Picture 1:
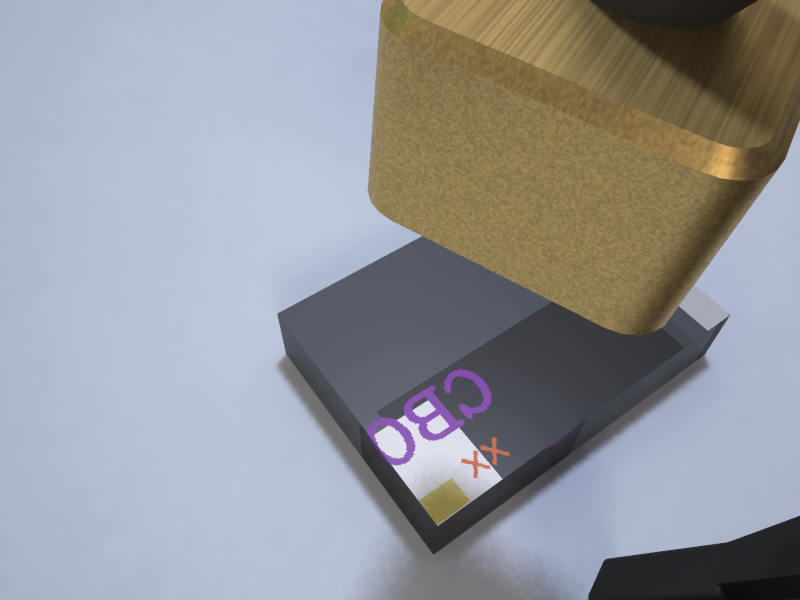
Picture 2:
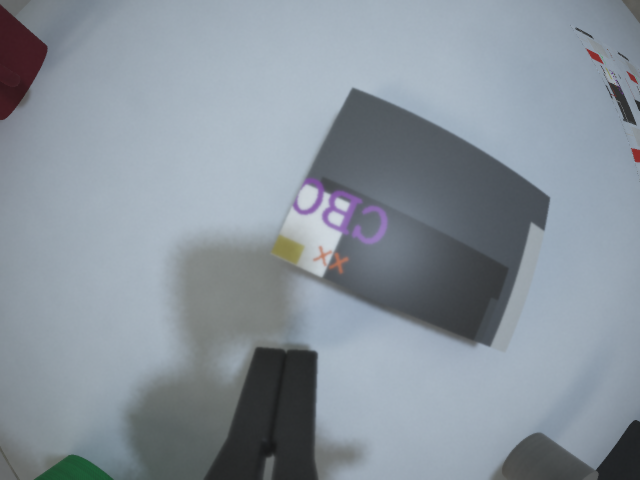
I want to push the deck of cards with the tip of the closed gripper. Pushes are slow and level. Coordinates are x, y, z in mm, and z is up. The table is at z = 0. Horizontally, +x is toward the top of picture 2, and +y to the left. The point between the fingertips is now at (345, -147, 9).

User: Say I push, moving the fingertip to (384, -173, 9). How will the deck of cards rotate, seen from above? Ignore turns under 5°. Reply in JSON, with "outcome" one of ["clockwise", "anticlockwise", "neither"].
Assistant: {"outcome": "clockwise"}
